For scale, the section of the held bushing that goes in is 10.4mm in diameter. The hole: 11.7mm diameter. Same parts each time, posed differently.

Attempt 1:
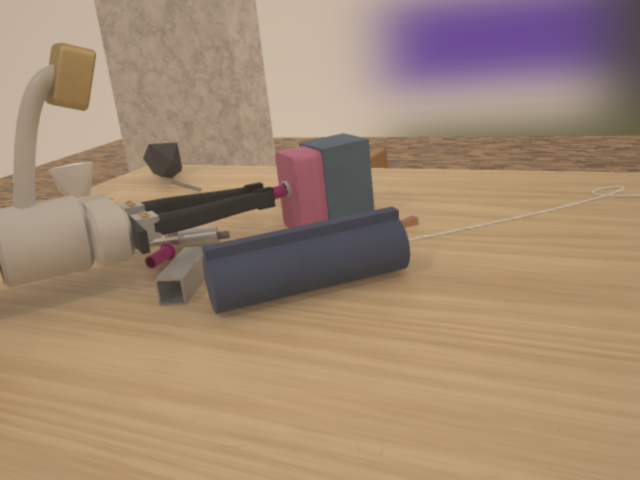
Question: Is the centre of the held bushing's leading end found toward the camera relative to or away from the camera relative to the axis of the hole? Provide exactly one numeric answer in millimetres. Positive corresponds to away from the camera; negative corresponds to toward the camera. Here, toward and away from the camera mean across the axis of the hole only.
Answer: 1.8
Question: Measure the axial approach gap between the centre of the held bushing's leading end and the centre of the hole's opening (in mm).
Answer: 0.4

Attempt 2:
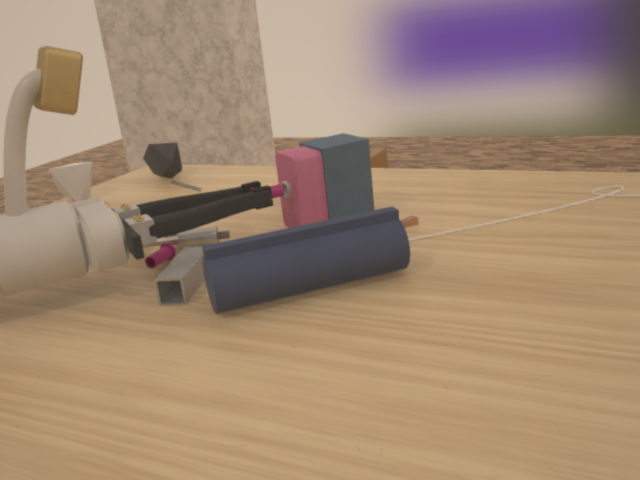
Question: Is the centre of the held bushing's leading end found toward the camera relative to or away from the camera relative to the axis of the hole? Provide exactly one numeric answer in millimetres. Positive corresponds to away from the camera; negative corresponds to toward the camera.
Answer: -7.4
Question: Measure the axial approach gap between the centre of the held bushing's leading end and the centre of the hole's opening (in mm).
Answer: 5.9

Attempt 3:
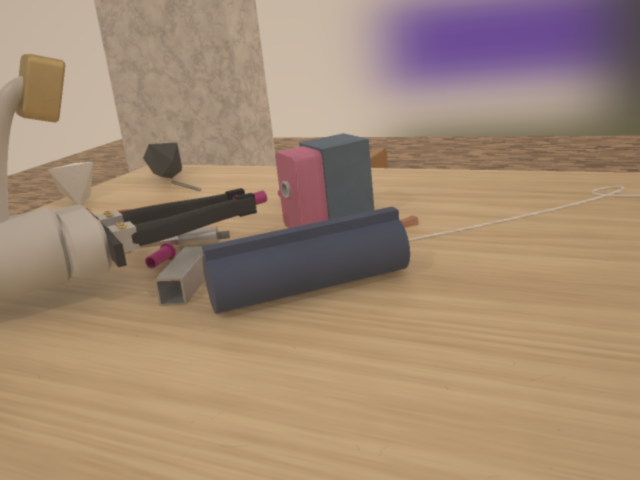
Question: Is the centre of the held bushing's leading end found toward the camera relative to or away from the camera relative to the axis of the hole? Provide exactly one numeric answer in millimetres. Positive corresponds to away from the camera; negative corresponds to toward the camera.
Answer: 2.5
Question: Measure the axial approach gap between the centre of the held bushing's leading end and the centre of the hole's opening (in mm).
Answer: 18.4

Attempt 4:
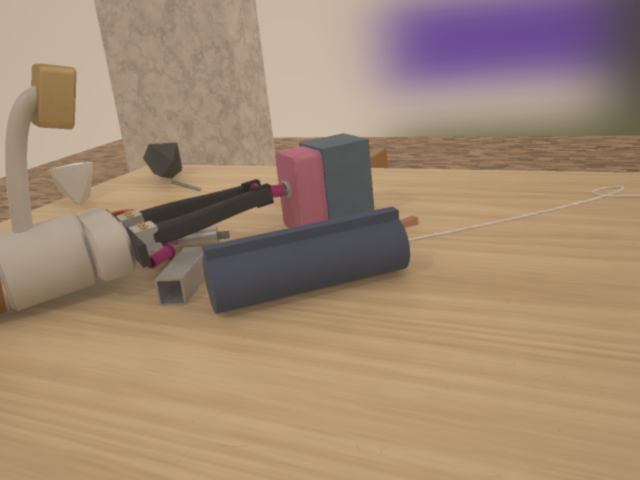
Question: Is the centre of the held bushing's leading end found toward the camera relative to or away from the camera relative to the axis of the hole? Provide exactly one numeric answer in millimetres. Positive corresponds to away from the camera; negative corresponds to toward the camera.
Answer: 0.0
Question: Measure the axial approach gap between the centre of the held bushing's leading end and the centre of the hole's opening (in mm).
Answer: 3.3
